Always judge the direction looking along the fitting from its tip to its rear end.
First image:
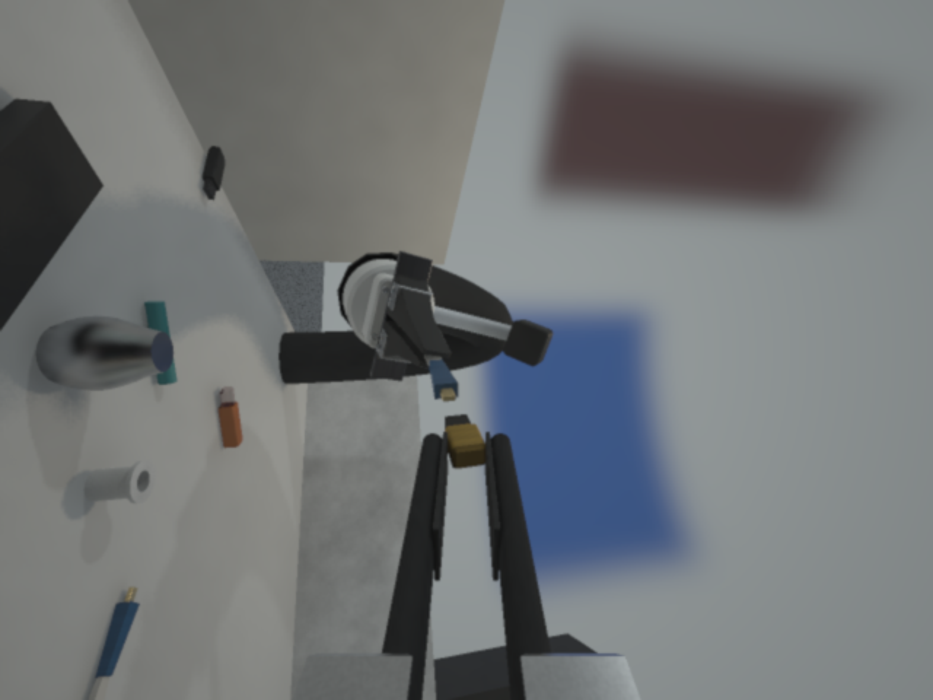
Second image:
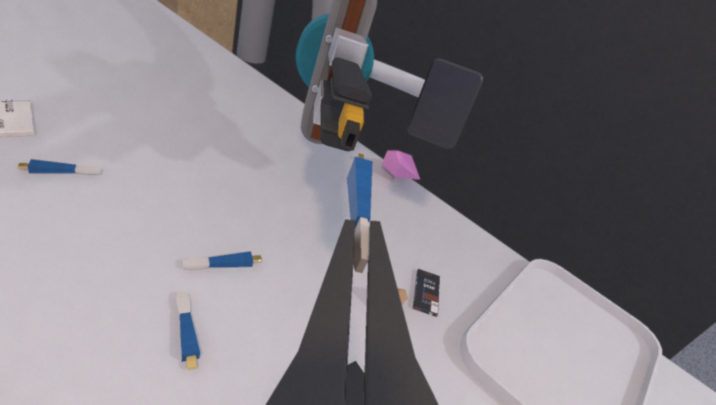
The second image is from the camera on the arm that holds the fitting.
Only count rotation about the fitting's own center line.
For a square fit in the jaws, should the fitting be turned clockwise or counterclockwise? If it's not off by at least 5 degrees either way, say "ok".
clockwise
